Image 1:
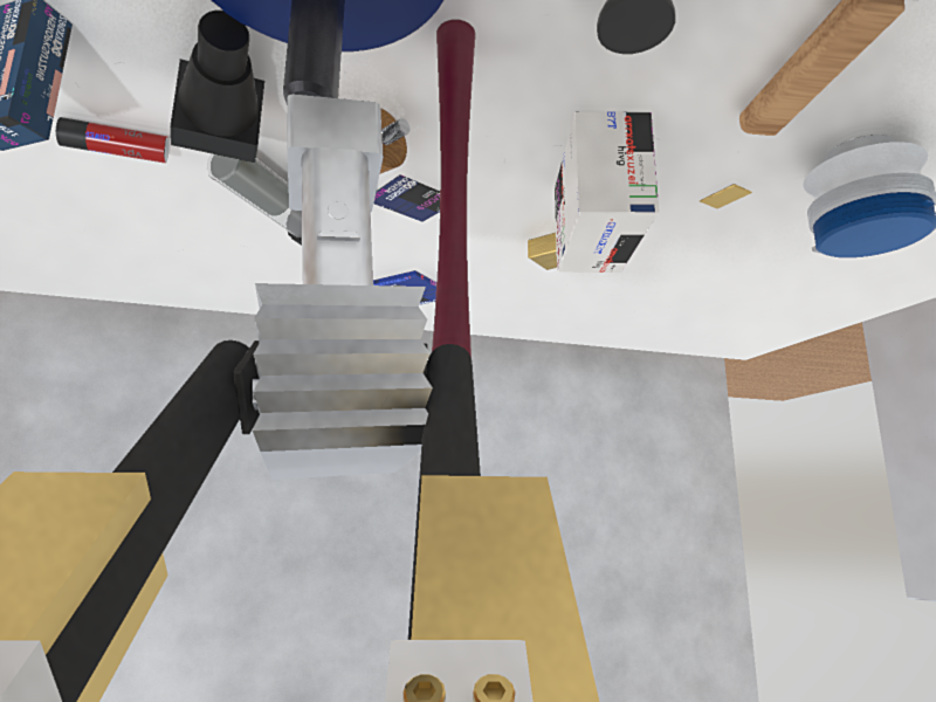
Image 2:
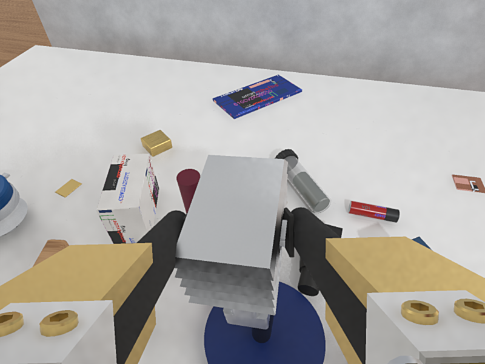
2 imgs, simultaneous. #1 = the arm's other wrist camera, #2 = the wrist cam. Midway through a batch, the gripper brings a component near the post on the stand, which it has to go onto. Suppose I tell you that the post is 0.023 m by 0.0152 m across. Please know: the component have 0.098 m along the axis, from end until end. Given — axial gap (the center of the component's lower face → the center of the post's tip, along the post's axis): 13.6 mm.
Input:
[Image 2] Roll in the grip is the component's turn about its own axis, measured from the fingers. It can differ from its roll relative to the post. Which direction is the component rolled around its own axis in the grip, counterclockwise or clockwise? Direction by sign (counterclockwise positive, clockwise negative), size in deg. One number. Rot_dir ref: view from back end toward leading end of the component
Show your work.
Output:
Across its leading end, its midline runs from [231, 296] to [271, 302]
Square in the fingers, that would run from [231, 300] to [271, 298]
So it's rolled about 12° clockwise
=> -12
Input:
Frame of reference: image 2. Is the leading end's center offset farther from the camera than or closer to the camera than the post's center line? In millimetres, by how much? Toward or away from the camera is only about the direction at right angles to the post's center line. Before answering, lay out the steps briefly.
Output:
Image 2: leading end at [251, 299], post at [264, 296]
Image 1: leading end at [332, 134], post at [310, 110]
Let g be the gap along the axis, d the offset away from image 2's camera, and s the offset to the right in image 2
s ≈ -8.0 mm
In image 2 it looks -2.5 mm out along the axis: 0.42 g + 0.91 d + 0.04 s = -2.5
In image 1 it looks 5.7 mm out along the axis: 0.82 g + 0.56 d + 0.07 s = 5.7
Solving: g = 13.5 mm, d = -8.6 mm
=> closer, 8.6 mm
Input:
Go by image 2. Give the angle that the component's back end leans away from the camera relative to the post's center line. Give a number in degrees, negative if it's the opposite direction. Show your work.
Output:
Leading end at [251, 299]
50 mm back along its center line: [244, 260]
If it were straight, that would be at [252, 257]
The difference has a component of 3.9 px closer to the camera
At about 1.72 px/mm, that's 3.9 / 1.72 = 2.3 mm
Its back end leans asin(2.3 / 50) = 3° that way, so its leading end points farther from the camera
=> -3
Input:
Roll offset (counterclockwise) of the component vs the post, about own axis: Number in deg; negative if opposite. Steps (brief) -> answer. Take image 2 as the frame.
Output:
Across its leading end, its midline runs from [231, 296] to [271, 302]
Matched to the post, that would run from [231, 300] to [271, 298]
So it's rolled about 12° clockwise
=> -12
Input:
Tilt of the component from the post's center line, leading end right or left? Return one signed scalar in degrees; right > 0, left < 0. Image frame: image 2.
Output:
5
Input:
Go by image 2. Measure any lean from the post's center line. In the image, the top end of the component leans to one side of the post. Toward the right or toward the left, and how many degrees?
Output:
Toward the left, 5°
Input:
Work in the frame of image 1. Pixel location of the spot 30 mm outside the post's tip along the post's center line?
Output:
[303, 196]
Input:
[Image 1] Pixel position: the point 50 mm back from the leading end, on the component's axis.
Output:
[335, 289]
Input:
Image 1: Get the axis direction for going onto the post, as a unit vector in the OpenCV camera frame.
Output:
[0.01, -0.97, 0.26]
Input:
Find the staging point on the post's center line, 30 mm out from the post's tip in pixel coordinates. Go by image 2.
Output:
[266, 274]
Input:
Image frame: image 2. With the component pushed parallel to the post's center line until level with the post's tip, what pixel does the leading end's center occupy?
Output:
[251, 308]
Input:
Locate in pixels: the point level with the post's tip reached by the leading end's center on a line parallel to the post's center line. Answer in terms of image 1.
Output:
[335, 95]
